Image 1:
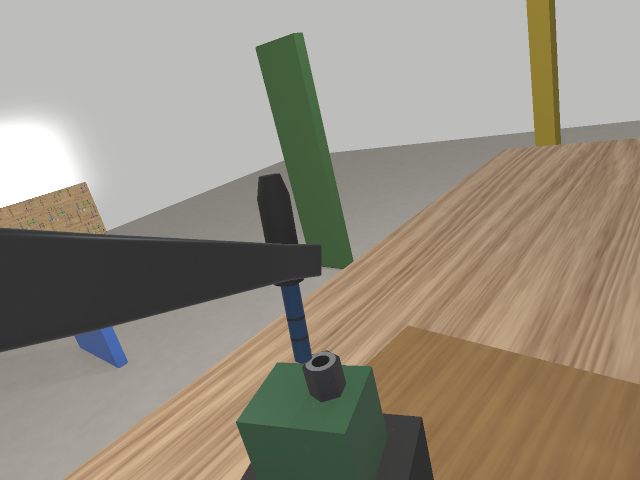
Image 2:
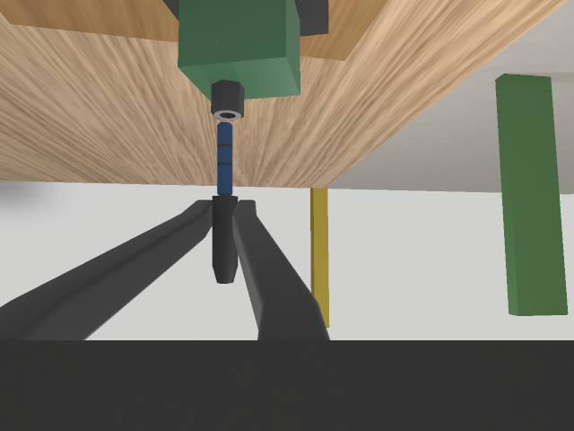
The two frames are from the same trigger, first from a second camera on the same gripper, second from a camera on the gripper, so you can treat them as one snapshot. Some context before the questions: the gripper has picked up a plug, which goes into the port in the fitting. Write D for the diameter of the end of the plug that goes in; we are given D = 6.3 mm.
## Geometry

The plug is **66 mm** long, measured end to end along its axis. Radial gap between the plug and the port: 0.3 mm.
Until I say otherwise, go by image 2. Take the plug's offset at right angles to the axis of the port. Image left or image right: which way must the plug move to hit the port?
Image right

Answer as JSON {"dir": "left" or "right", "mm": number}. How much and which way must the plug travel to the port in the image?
{"dir": "right", "mm": 1.1}

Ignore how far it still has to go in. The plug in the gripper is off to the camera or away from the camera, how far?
To the camera, 8.3 mm.

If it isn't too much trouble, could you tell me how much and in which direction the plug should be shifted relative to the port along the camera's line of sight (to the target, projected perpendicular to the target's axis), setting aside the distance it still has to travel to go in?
8.3 mm away from the camera

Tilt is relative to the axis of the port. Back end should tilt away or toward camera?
toward

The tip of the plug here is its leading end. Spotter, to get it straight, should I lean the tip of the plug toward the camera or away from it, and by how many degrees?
Away from the camera, 7°

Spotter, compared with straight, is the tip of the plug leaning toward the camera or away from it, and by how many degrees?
Toward the camera, 7°
